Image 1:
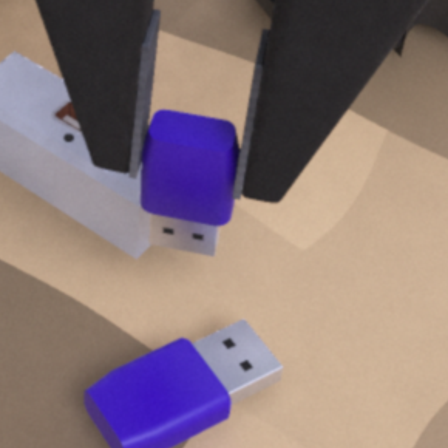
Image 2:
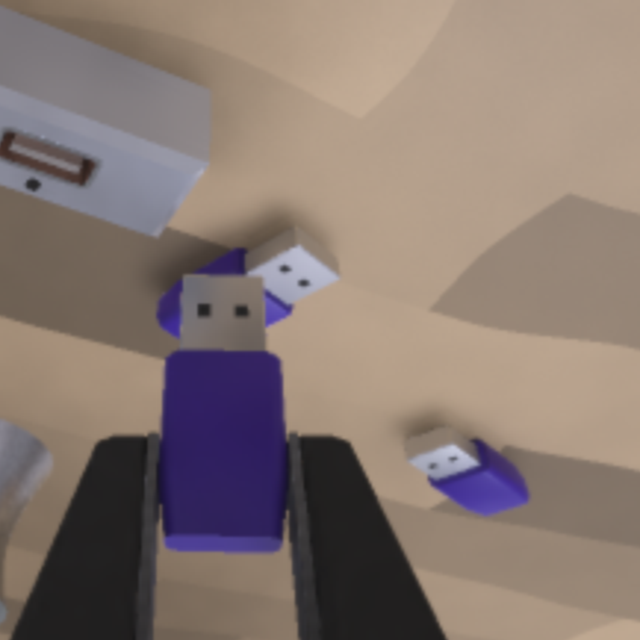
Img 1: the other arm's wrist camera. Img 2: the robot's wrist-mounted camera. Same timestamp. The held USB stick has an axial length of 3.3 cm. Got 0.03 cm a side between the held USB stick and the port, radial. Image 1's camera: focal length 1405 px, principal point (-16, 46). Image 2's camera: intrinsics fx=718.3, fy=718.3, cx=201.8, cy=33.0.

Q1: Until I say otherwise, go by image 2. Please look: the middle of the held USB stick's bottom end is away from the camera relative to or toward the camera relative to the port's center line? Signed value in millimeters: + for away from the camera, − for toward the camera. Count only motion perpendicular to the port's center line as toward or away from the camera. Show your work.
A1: Image 2: leading end at (223, 282), port at (46, 158)
Image 1: leading end at (184, 240), port at (86, 123)
Let g be the gap along the axis, d the offset away from image 2's camera, and s the offset to the right in image 2
s ≈ 26.8 mm
In image 2 it looks 11.3 mm out along the axis: 0.72 g + 0.68 d - 0.13 s = 11.3
In image 1 it looks -20.9 mm out along the axis: 0.69 g - 0.68 d - 0.25 s = -20.9
Solving: g = 0.4 mm, d = 21.3 mm
Answer: 21.3

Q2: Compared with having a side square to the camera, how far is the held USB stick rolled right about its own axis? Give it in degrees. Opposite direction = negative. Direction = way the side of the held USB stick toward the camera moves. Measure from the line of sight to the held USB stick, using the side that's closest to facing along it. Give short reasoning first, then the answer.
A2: Across its leading end, its midline runs from (183, 281) to (262, 283)
Square to the camera, that would run from (183, 281) to (262, 282)
So it's rolled about 1° right
Answer: 1

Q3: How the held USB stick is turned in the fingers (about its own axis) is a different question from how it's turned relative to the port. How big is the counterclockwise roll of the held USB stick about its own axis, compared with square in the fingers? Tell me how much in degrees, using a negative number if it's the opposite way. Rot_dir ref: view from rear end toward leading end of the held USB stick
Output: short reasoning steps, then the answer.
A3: Across its leading end, its midline runs from (183, 281) to (262, 283)
Square in the fingers, that would run from (183, 281) to (262, 283)
So it's rolled about 0°
Answer: 0

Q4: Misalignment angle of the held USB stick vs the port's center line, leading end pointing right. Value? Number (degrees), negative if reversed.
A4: -1

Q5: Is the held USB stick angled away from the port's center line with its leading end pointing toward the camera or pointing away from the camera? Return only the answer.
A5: Toward

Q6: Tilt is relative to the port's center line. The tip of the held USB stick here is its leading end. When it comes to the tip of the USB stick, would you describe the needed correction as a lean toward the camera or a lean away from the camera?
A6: Away

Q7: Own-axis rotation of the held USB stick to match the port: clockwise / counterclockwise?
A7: Clockwise

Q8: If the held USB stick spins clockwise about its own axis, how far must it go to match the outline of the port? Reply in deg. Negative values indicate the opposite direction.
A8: 26

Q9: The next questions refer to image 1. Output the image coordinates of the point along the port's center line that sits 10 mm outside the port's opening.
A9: (86, 86)

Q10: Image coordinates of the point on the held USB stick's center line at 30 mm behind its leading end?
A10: (191, 141)

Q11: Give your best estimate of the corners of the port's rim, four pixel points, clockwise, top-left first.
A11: (53, 115), (69, 101), (119, 130), (103, 145)

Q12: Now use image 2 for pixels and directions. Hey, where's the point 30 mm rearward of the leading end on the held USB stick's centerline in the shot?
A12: (222, 513)

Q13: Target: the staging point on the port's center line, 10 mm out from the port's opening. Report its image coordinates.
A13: (29, 217)

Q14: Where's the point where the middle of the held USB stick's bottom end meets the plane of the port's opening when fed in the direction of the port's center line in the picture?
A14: (223, 280)

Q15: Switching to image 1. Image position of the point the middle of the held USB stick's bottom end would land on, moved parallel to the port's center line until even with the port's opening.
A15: (183, 242)

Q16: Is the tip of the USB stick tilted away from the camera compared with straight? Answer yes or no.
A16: yes

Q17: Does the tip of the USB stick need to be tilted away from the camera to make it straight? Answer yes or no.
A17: no

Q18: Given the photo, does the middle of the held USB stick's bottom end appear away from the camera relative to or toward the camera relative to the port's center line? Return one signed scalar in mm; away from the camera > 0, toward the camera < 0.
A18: -28.4

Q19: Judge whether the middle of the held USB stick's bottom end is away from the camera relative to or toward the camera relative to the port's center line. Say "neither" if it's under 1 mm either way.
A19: Toward
